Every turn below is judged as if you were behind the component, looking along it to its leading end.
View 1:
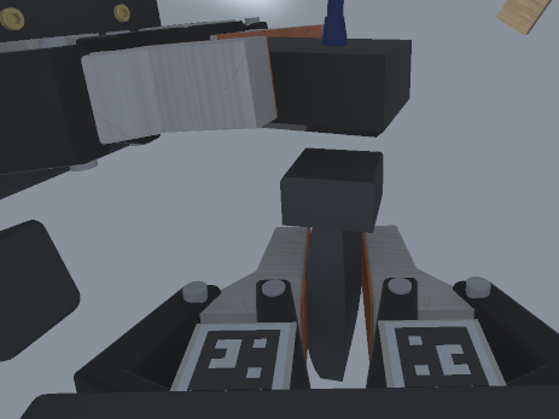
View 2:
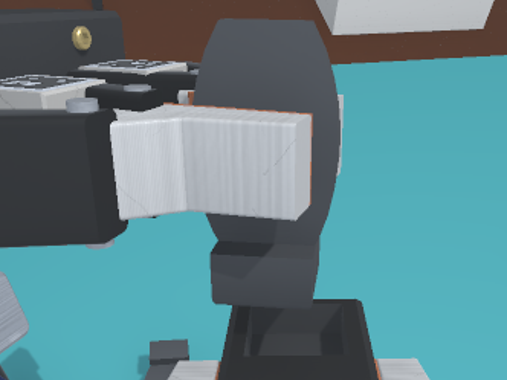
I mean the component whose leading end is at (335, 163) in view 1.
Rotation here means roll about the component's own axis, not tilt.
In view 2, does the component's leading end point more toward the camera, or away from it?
away

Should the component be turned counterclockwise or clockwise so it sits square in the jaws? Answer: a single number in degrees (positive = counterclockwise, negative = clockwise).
-12

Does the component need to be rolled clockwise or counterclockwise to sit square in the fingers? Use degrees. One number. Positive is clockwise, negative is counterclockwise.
12
